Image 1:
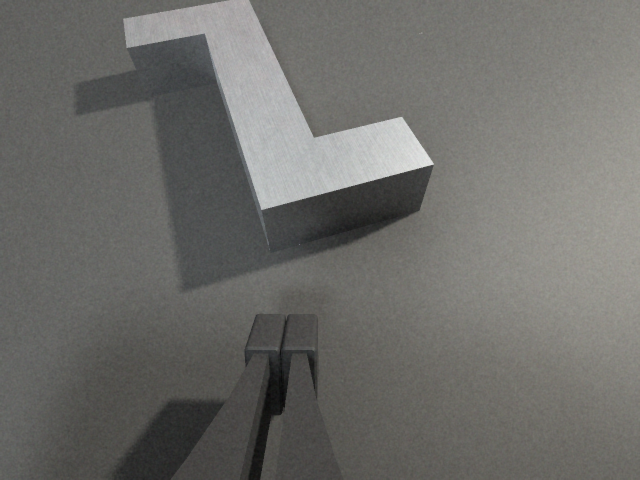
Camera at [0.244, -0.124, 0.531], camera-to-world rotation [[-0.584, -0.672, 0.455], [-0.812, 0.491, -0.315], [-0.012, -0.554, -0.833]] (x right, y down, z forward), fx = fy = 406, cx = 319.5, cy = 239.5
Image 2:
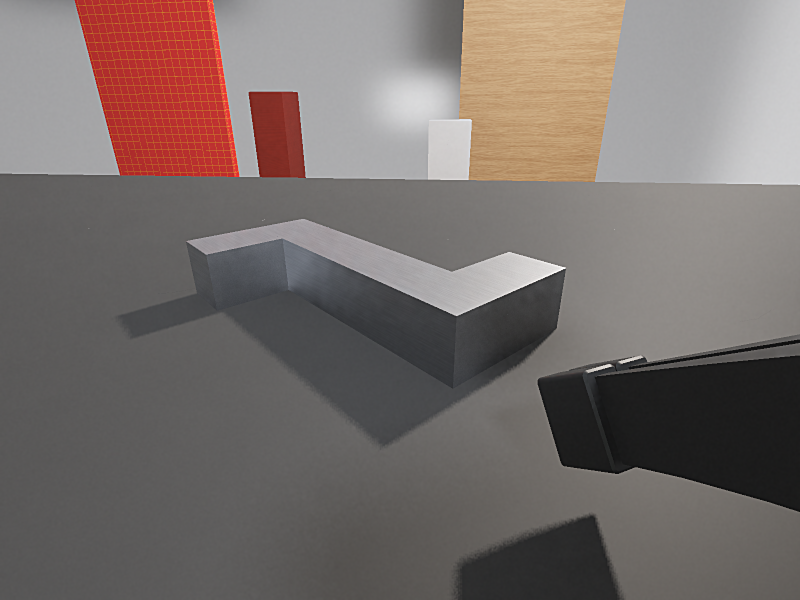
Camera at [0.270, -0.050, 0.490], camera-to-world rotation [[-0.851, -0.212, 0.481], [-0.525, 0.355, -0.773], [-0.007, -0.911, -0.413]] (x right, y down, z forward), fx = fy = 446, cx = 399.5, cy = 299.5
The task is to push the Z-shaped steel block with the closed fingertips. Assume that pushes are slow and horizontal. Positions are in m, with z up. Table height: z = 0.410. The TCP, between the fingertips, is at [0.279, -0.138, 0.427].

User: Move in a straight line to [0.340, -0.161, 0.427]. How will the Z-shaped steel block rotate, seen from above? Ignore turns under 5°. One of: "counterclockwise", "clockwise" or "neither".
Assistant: neither
